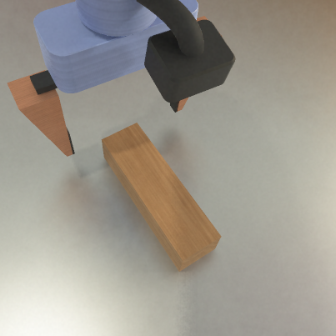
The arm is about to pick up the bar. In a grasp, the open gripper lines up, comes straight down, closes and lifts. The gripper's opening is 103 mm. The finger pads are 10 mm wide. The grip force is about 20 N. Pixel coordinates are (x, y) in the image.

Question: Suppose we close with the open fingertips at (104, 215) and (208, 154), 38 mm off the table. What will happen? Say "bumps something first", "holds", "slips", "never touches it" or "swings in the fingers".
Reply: never touches it
